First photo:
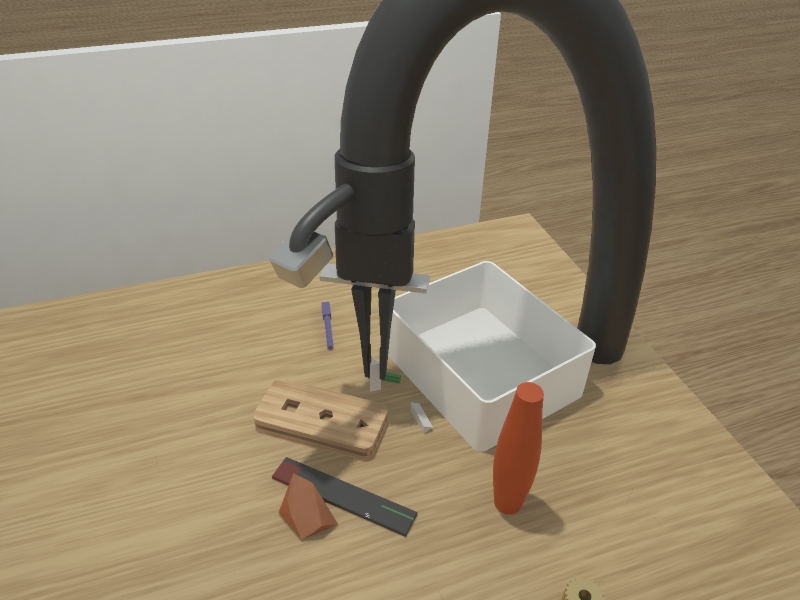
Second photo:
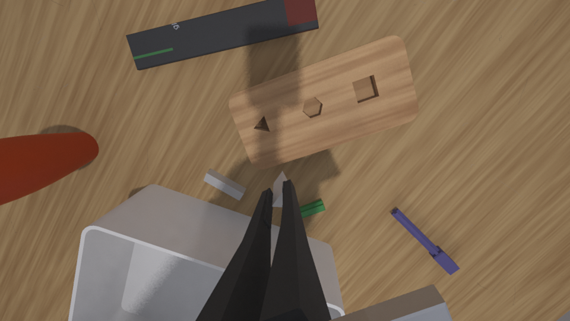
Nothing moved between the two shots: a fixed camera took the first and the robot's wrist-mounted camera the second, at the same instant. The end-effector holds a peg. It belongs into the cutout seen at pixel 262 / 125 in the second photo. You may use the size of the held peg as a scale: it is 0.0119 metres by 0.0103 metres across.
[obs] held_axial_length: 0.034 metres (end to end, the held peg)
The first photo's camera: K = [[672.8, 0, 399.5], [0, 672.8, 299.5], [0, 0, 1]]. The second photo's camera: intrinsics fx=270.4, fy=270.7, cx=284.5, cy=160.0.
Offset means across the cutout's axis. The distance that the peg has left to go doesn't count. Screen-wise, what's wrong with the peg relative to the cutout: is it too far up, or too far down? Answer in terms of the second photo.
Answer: It's too far down on the screen.

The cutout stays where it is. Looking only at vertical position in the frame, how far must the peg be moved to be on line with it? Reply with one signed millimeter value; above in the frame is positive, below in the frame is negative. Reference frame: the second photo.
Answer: +38.3 mm

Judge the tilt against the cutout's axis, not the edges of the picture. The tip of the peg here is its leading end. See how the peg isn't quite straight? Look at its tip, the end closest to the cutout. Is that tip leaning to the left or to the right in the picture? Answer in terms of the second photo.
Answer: Left

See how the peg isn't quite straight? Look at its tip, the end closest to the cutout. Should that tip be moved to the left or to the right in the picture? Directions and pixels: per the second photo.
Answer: Right

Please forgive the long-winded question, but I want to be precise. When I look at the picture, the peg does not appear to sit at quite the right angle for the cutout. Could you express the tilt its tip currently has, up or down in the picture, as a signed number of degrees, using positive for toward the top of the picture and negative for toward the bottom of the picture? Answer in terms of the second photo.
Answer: +4°

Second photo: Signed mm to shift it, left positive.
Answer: 14.8 mm

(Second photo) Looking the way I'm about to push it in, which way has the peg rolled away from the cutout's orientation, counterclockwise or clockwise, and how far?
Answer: Counterclockwise, 7°.

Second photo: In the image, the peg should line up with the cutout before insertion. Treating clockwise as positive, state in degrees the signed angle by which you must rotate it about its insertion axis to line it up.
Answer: +7°

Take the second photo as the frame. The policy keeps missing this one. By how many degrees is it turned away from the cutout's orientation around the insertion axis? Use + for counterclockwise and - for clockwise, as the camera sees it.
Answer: 7°
